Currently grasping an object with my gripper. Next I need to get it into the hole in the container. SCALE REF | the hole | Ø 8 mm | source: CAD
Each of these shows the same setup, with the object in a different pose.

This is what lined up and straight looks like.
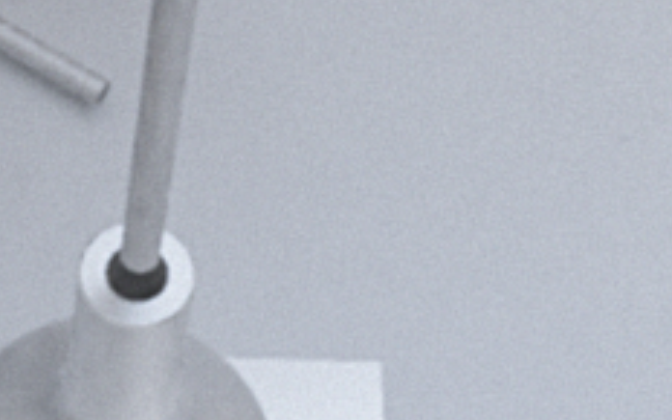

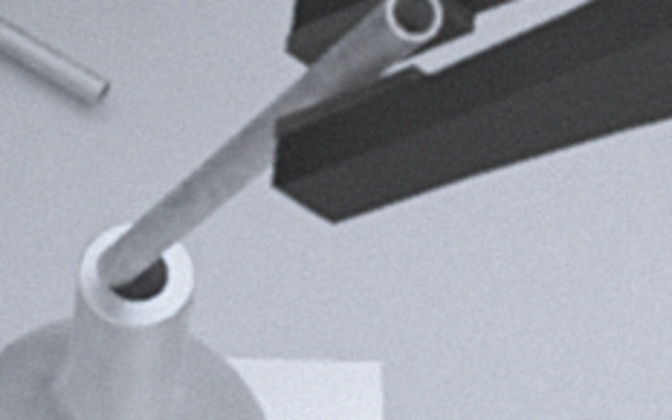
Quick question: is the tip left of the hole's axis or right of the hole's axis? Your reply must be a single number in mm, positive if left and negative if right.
2.7
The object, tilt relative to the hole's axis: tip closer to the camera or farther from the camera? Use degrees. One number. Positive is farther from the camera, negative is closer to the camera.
16.1
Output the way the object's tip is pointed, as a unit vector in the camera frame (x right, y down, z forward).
[-0.24, 0.37, 0.90]

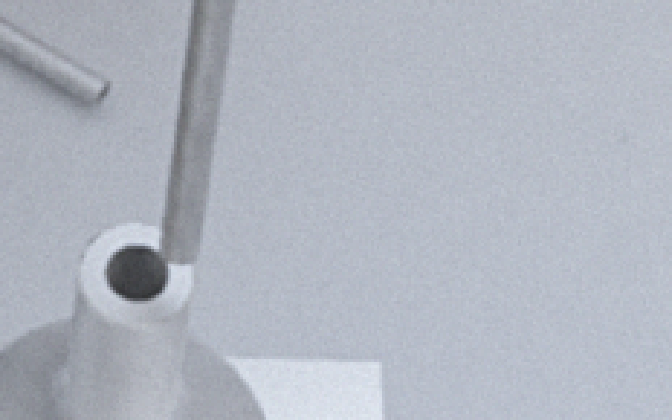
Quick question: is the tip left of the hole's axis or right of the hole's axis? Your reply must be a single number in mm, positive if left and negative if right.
-4.6
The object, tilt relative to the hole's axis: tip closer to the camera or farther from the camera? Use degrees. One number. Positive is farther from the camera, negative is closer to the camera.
-17.1
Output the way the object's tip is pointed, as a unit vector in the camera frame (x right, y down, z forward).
[-0.11, 0.83, 0.54]

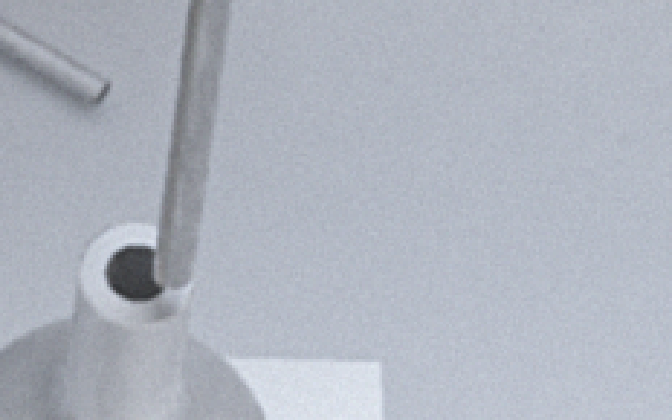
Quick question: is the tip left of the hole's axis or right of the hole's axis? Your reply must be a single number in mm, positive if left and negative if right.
-4.2
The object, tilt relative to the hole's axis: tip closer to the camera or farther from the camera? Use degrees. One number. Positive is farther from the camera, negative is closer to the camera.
-17.0
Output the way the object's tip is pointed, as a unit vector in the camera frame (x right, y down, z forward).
[-0.10, 0.83, 0.54]

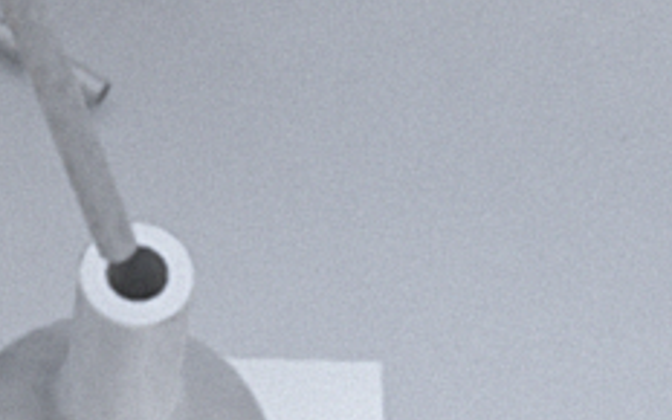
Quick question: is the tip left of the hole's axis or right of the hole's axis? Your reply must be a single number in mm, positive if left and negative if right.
2.9
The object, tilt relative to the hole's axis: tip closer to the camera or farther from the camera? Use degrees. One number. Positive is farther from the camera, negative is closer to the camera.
-4.5
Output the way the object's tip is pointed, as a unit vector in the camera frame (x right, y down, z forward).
[0.20, 0.70, 0.68]

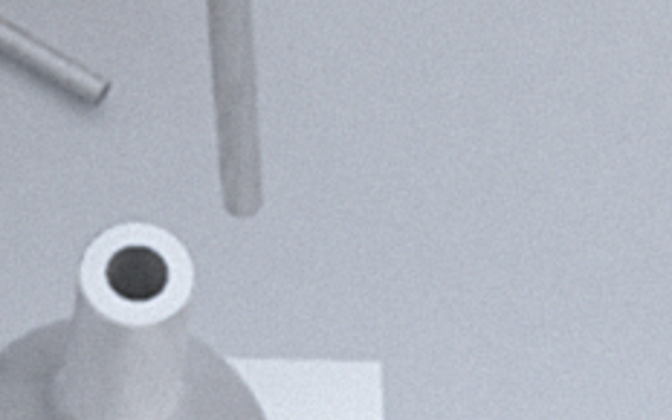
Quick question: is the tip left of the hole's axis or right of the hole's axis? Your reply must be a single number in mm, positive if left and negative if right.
-11.0
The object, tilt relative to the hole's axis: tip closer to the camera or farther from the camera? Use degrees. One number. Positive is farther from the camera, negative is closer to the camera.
0.0
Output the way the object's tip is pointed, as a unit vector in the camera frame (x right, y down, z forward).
[0.05, 0.65, 0.76]

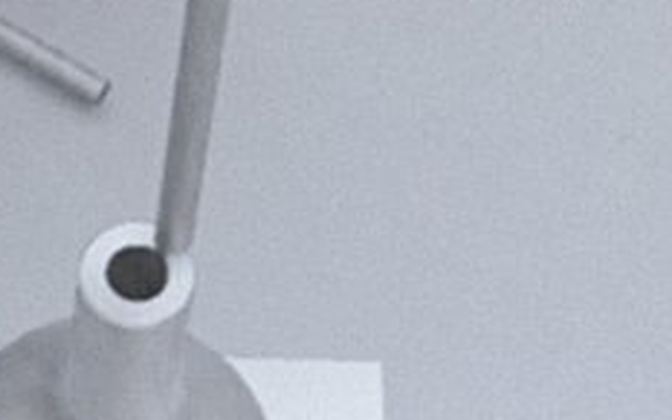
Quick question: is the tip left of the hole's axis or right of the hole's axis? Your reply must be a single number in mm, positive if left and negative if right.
-3.7
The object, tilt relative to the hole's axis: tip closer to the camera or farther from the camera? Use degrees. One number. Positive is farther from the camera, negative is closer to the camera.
-2.9
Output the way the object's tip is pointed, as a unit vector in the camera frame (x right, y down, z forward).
[-0.08, 0.68, 0.73]
